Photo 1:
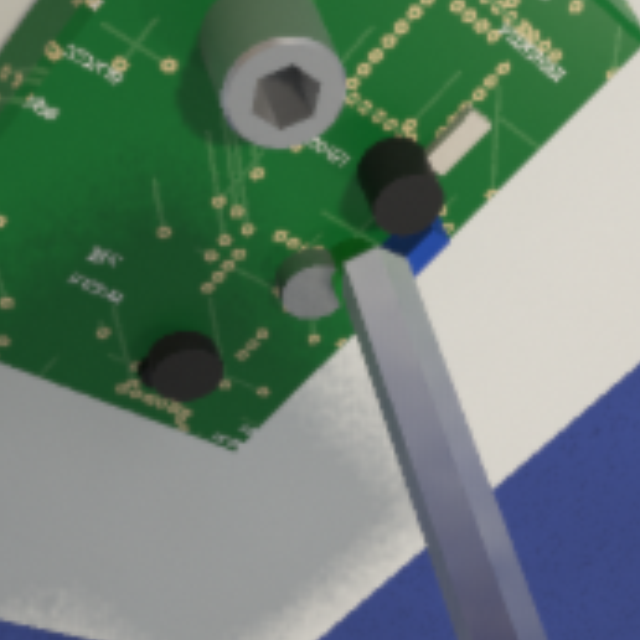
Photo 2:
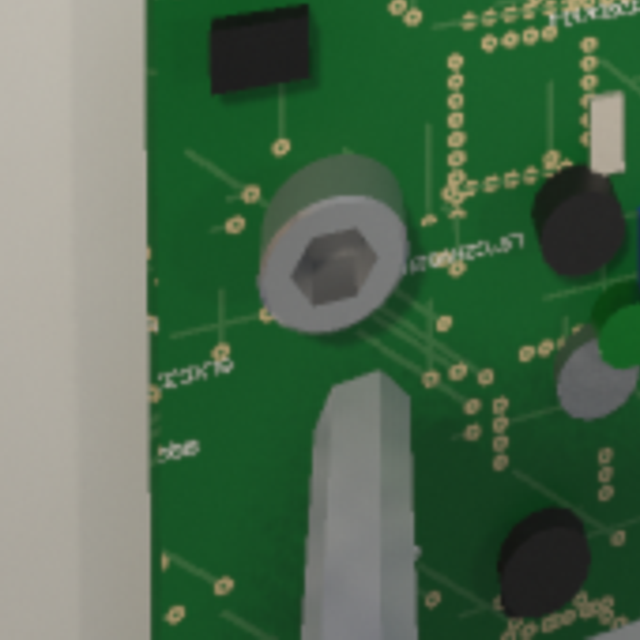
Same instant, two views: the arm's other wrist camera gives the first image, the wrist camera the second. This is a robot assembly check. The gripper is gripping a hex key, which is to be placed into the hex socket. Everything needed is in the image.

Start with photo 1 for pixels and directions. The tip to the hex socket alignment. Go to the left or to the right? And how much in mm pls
left, 1.1 mm

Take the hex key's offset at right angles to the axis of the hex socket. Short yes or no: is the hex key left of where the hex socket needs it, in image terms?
No

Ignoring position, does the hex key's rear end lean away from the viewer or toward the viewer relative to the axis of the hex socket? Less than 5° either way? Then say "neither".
neither

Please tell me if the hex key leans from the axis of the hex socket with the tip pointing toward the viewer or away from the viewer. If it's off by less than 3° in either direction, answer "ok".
ok

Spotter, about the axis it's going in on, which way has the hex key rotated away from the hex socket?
Counterclockwise

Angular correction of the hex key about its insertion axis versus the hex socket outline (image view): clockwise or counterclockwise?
clockwise

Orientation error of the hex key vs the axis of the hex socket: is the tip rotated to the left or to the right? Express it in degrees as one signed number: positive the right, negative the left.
2.6

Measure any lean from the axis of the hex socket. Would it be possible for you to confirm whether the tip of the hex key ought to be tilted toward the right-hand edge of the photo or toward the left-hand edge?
It ought to be tilted toward the left-hand edge.

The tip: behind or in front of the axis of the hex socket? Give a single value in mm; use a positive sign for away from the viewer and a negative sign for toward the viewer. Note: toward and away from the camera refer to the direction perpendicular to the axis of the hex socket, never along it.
1.0
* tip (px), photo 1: (373, 272)
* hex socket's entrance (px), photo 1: (286, 97)
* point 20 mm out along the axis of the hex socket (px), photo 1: (355, 265)
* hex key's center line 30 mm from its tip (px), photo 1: (482, 583)
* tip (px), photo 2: (362, 410)
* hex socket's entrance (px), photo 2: (334, 267)
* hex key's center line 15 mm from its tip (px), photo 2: (359, 578)
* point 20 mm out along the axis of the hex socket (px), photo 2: (338, 419)
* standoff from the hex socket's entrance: 20.3 mm
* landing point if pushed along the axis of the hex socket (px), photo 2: (354, 257)
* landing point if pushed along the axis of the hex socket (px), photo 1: (302, 102)
